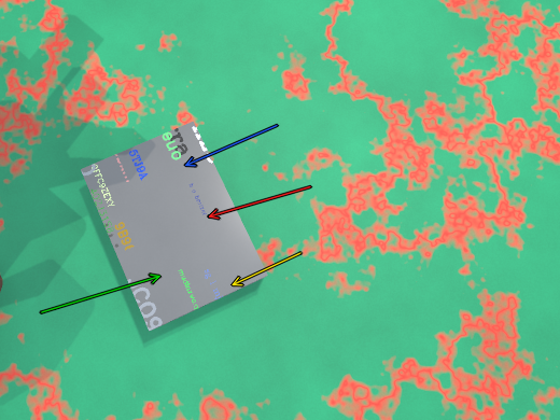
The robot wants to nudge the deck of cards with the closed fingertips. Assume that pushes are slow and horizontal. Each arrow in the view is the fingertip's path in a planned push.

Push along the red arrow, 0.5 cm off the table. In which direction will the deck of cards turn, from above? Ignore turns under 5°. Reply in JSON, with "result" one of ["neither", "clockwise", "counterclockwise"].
{"result": "neither"}
